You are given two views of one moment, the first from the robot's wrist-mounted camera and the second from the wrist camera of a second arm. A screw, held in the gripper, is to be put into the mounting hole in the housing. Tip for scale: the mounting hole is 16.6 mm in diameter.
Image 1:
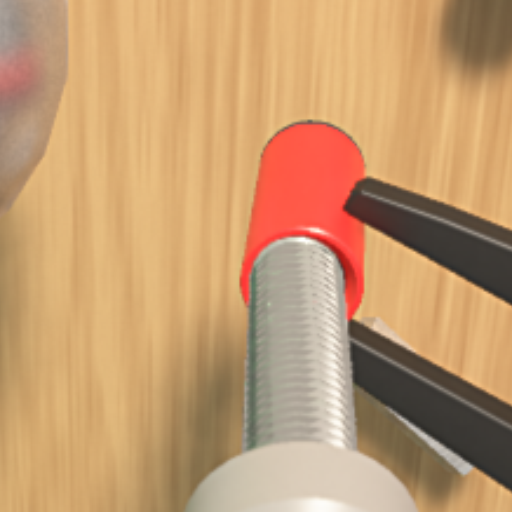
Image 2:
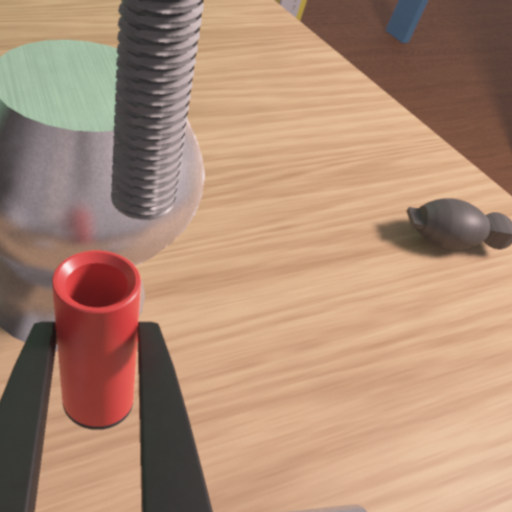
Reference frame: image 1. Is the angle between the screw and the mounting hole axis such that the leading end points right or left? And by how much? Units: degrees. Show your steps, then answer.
Leading end at x=296, y=277
50 mm back along its center line: x=299, y=439
If it were straight, that would be at x=280, y=439
The difference has a component of 18.9 px right
At about 7.22 px/mm, that's 18.9 / 7.22 = 2.6 mm
Its back end leans asin(2.6 / 50) = 3° that way, so its leading end points left
Answer: Left, 3 degrees
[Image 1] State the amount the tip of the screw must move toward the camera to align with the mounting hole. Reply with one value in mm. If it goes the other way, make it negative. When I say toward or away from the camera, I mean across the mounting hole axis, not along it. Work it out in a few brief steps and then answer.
Image 1: leading end at x=296, y=277, mounting hole at x=302, y=285
Image 2: leading end at x=142, y=199, mounting hole at x=96, y=279
Let g be the gap along the axis, d the offset away from image 1's camera, and s the offset to the right in image 1
s ≈ -1.1 mm
In image 1 it looks -1.2 mm out along the axis: 0.45 g + 0.89 d = -1.2
In image 2 it looks 19.0 mm out along the axis: 0.71 g - 0.22 d - 0.67 s = 19.0
Solving: g = 21.9 mm, d = -12.4 mm
Answer: -12.4
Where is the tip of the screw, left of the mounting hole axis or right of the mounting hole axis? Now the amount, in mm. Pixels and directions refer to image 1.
Left, 1.1 mm
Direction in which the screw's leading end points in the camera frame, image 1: [-0.06, -0.56, 0.83]
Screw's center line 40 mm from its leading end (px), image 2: x=158, y=37
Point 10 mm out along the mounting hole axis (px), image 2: x=96, y=250
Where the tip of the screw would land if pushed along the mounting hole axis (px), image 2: x=138, y=265
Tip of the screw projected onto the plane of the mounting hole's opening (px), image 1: x=301, y=224
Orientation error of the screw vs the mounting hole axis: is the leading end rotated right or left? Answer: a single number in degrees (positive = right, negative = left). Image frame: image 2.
-1
